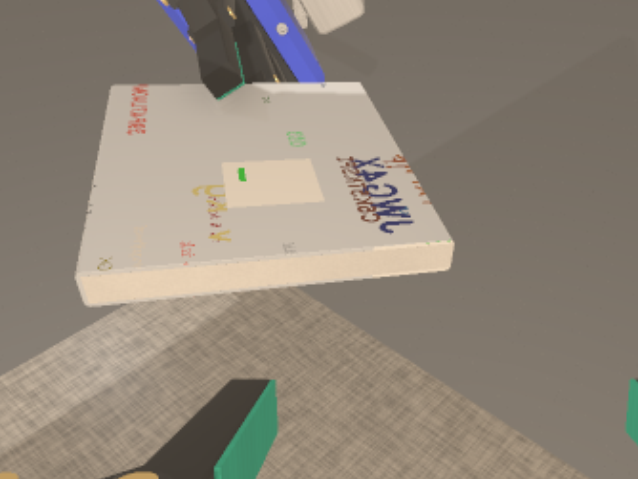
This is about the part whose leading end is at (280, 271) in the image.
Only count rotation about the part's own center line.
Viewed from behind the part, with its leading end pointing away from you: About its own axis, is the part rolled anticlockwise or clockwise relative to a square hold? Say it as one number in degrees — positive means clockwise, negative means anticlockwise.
-31
